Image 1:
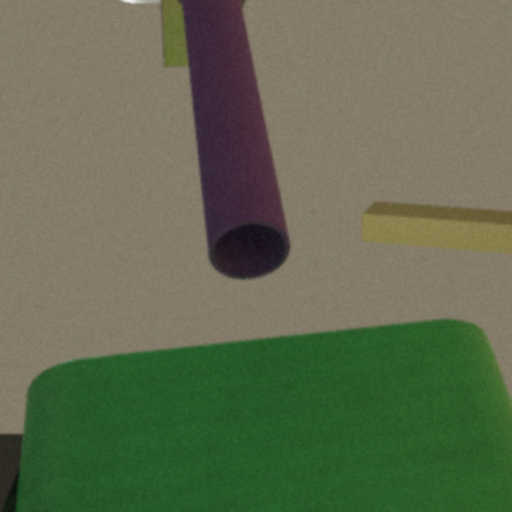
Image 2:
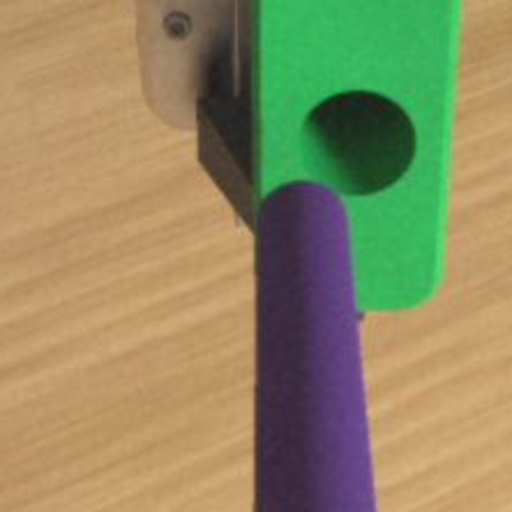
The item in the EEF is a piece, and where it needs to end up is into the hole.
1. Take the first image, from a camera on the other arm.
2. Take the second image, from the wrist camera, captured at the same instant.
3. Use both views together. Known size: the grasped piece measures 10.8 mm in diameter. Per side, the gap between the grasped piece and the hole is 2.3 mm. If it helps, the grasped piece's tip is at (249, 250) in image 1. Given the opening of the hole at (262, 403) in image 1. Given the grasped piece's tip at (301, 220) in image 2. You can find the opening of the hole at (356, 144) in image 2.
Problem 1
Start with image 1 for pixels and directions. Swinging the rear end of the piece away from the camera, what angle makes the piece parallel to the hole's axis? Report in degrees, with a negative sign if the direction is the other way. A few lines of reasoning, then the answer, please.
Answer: Leading end at (249, 250)
50 mm back along its center line: (217, 45)
If it were straight, that would be at (218, 40)
The difference has a component of 5.2 px away from the camera
At about 4.83 px/mm, that's 5.2 / 4.83 = 1.1 mm
Its rear end leans asin(1.1 / 50) = 1° that way, so its leading end points towards the camera
Answer: -1
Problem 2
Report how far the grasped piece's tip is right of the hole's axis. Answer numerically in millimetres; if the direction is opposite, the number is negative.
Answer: 1.1
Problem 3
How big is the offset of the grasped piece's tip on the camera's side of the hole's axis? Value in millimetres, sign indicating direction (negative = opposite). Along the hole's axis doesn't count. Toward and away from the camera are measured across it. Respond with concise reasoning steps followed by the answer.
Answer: Image 1: leading end at (249, 250), hole at (262, 403)
Image 2: leading end at (301, 220), hole at (356, 144)
Let g be the gap along the axis, d the offset away from image 1's camera, and s the offset to the right in image 1
s ≈ 1.1 mm
In image 1 it looks 19.2 mm out along the axis: 0.82 g - 0.57 d = 19.2
In image 2 it looks -7.1 mm across the axis (right is positive): 0.98 d - 0.17 s = -7.1
Solving: g = 18.5 mm, d = -7.1 mm
Answer: 7.1
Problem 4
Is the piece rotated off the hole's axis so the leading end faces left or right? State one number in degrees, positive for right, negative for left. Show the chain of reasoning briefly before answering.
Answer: Leading end at (249, 250)
50 mm back along its center line: (217, 45)
If it were straight, that would be at (218, 40)
The difference has a component of 1.0 px left
At about 5.81 px/mm, that's 1.0 / 5.81 = 0.2 mm
Its rear end leans asin(0.2 / 50) = 0° that way
Answer: 0
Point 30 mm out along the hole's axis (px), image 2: (365, 269)
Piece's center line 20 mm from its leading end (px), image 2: (306, 315)
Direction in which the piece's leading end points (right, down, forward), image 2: [-0.03, -0.51, 0.86]
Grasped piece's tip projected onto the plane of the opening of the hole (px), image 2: (301, 147)
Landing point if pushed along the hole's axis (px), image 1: (266, 366)
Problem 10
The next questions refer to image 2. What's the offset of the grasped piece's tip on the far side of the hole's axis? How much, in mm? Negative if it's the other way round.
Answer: 0.2
